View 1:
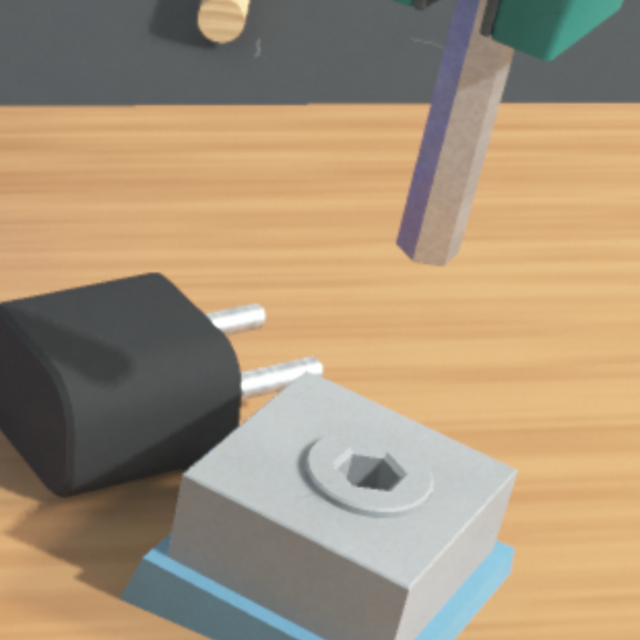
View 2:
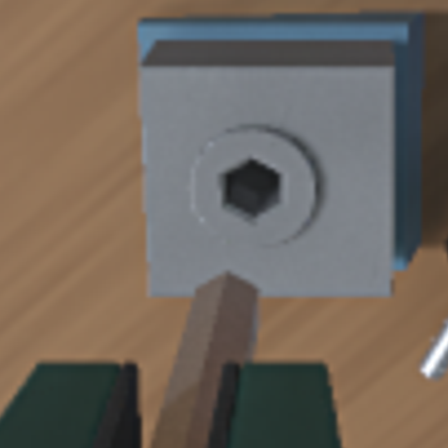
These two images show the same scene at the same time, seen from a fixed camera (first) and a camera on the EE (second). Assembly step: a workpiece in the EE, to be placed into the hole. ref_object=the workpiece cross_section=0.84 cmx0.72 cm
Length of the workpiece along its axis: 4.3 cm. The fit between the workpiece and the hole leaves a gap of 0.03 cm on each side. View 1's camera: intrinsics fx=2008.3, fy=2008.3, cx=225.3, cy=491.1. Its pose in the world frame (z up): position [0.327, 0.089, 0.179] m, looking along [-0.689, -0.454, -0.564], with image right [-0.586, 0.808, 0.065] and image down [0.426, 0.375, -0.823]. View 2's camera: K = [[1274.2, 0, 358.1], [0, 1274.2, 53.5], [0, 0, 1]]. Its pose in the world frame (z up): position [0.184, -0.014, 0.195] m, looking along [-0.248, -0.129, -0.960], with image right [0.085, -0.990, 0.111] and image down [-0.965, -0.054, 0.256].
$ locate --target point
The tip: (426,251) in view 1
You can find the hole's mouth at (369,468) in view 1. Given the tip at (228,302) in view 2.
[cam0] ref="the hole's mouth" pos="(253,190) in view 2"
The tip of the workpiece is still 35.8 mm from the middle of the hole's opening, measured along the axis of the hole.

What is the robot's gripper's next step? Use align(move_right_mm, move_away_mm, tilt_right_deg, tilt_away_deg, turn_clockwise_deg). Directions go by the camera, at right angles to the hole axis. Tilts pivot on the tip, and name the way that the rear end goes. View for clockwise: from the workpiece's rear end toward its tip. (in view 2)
align(0.0, 0.0, 0, 0, 0)

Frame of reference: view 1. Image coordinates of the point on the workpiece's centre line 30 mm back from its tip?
(481,41)

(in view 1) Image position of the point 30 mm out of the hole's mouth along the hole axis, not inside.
(416,289)

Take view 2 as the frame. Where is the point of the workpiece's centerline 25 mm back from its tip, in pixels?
(201,417)

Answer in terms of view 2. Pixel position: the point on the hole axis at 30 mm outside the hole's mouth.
(233,280)

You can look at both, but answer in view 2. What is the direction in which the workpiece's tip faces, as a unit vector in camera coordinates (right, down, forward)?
[0.00, -0.26, 0.97]

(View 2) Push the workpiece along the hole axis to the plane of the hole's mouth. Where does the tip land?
(253,190)

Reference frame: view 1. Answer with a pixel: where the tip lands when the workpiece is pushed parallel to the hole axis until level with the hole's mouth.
(370,468)
